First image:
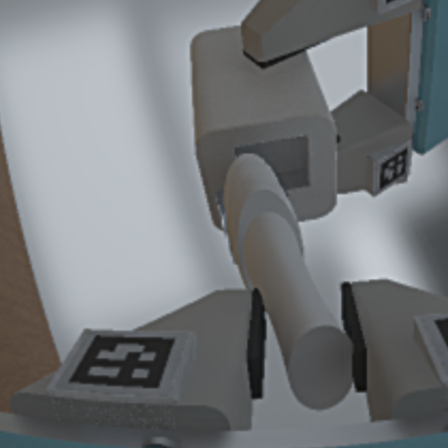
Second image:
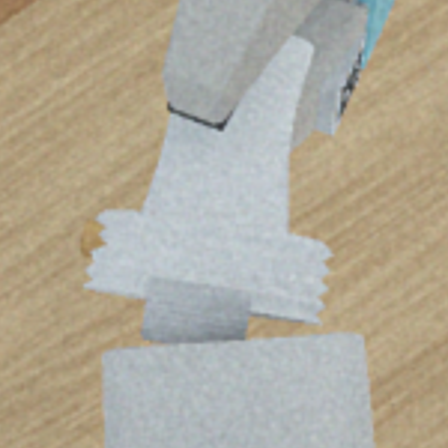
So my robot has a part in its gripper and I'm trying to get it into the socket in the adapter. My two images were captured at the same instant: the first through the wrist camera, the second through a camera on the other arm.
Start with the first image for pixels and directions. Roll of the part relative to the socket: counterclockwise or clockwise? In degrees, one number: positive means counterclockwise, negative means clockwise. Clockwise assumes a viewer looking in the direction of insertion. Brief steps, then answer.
Across its leading end, its midline runs from [221, 216] to [280, 201]
Matched to the socket, that would run from [221, 216] to [280, 201]
So it's rolled about 0°
Answer: 0

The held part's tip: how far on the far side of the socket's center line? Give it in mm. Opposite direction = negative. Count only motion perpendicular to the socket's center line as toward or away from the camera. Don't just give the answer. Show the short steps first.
The first image: leading end at [251, 208], socket at [273, 168]
The second image: leading end at [194, 348], socket at [257, 355]
Let g be the gap along the axis, d the offset away from the first image's camera, and s the offset to the right in the first image
s ≈ -7.2 mm
In the first image it looks 8.4 mm out along the axis: 0.7 g + 0.72 d + 0.03 s = 8.4
In the second image it looks 1.8 mm out along the axis: 0.99 g + 0.01 d + 0.14 s = 1.8
Solving: g = 2.7 mm, d = 9.3 mm
Answer: 9.3

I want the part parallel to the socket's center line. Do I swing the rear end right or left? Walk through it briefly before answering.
Leading end at [251, 208]
50 mm back along its center line: [318, 360]
If it were straight, that would be at [285, 398]
The difference has a component of 40.0 px right
At about 5.62 px/mm, that's 40.0 / 5.62 = 7.1 mm
Its rear end leans asin(7.1 / 50) = 8° that way, so its leading end points left
Answer: Left

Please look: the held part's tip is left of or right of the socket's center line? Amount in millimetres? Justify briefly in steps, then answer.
Leading end at [251, 208], socket at [273, 168]
Gap along the axis ≈ 2.7 mm
Pushed straight in, it lands at [249, 200]
Its miss has a component of 29.8 px left
Scale that way ≈ 4.15 px/mm
Offset = 29.8 / 4.15 = 7.2 mm
Answer: Left, 7.2 mm

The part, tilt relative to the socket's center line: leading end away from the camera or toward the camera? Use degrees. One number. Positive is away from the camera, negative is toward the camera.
12

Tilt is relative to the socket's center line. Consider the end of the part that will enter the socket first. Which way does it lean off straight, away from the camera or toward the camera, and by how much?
Away from the camera, 12°
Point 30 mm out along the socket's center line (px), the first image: [297, 270]
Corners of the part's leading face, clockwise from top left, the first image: [216, 191], [276, 176], [283, 224], [227, 239]
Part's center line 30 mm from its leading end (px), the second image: [223, 166]
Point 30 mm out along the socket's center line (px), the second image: [243, 168]
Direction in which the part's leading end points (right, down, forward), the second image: [-0.16, 0.96, -0.24]
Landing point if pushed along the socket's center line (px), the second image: [195, 365]

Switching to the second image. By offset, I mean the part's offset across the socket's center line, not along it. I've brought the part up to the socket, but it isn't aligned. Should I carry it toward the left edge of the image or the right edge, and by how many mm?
The right edge, 9.5 mm

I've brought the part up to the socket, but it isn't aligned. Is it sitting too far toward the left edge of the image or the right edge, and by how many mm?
The left edge, 9.5 mm
